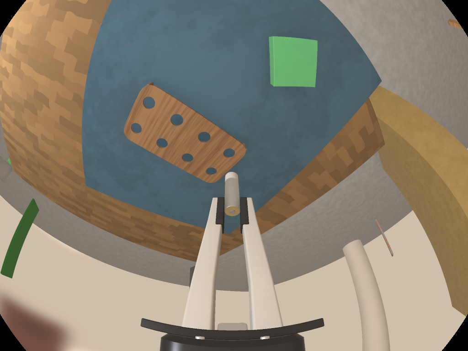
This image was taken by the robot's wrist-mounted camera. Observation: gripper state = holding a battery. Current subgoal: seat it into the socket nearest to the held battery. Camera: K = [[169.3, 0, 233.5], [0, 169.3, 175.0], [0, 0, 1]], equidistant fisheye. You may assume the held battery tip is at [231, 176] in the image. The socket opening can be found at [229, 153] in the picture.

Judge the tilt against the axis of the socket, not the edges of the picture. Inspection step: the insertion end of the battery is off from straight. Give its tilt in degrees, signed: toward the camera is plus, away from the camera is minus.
-5°

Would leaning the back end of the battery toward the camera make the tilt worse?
Yes

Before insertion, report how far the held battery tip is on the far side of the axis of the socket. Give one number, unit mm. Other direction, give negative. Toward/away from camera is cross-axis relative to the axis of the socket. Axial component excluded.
-0.2

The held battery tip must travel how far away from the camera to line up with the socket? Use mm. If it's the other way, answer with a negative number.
0.2

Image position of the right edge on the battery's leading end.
[238, 176]

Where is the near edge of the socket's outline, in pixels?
[228, 148]

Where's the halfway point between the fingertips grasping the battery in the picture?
[232, 202]

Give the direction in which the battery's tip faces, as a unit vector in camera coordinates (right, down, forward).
[-0.02, -0.61, 0.79]

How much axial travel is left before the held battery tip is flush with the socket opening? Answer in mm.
45.2 mm

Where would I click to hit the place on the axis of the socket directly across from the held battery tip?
[230, 176]

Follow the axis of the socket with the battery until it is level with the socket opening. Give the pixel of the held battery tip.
[229, 153]

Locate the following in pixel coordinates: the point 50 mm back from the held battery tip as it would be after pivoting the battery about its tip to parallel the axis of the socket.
[234, 214]
